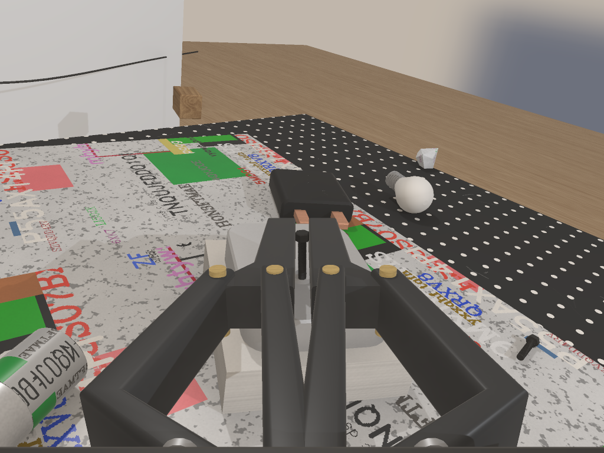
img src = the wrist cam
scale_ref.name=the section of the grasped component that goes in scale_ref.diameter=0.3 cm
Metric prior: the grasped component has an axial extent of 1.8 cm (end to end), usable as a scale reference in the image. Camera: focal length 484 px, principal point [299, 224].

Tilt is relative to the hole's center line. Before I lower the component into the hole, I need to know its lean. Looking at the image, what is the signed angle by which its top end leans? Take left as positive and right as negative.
9°
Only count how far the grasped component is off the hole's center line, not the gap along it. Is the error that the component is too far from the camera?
No
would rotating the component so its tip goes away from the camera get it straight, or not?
yes
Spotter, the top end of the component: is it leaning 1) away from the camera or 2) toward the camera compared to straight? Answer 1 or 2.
1
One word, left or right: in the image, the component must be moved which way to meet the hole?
left
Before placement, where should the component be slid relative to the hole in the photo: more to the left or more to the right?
It should be slid more to the left.
